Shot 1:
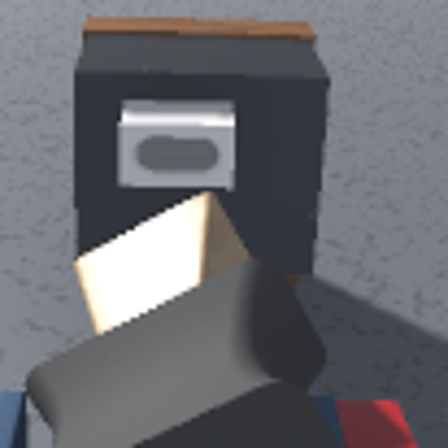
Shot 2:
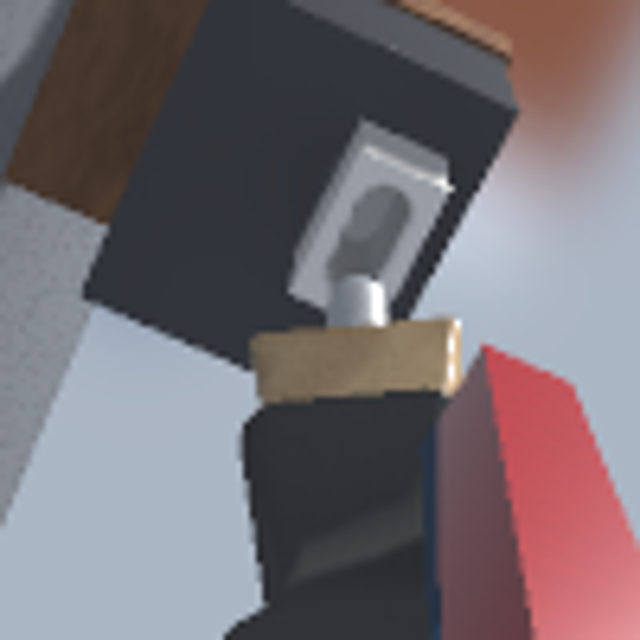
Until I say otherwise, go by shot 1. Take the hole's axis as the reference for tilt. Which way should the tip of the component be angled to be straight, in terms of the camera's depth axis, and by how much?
Toward the camera, 2°

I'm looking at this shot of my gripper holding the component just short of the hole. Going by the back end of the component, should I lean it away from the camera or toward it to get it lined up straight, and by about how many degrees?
Away from the camera, 2°

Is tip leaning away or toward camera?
away

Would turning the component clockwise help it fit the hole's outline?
Yes.
